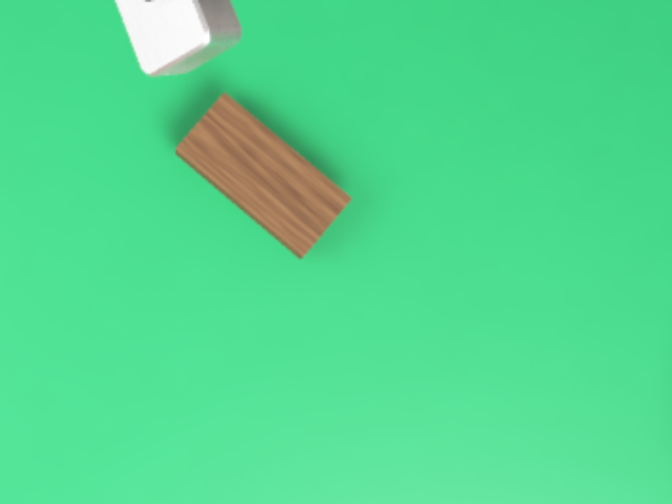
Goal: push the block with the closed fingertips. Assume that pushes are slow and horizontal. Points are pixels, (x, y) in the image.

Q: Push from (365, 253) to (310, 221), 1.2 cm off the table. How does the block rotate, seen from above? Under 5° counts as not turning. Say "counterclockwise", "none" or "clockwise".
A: none
